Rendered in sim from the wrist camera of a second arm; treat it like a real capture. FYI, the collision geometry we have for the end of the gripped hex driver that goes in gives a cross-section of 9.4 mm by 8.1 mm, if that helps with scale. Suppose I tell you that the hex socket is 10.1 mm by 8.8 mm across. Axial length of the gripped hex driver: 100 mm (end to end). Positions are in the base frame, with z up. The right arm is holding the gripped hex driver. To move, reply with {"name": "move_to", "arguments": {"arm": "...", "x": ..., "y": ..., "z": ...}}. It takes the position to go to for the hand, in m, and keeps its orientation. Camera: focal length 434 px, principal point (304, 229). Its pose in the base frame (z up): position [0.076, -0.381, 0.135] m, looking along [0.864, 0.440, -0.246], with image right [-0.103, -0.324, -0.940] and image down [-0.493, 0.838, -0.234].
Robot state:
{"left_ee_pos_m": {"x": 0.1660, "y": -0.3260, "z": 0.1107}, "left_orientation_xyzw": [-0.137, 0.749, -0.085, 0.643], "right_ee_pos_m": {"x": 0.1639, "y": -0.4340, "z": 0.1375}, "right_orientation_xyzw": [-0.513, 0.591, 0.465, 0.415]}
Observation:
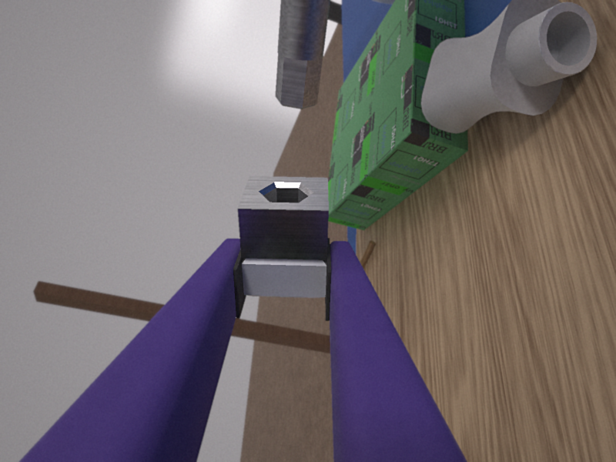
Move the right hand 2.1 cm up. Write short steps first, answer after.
Now at {"x": 0.1639, "y": -0.4340, "z": 0.1375}
Move by {"x": 0.0000, "y": 0.0000, "z": 0.0210}
x: 0.1639 + 0.0000 = 0.1639
y: -0.4340 + 0.0000 = -0.4340
z: 0.1375 + 0.0210 = 0.1585
=> {"name": "move_to", "arguments": {"arm": "right", "x": 0.1639, "y": -0.4340, "z": 0.1585}}
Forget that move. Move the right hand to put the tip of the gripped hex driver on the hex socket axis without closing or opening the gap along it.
{"name": "move_to", "arguments": {"arm": "right", "x": 0.1573, "y": -0.4331, "z": 0.1401}}
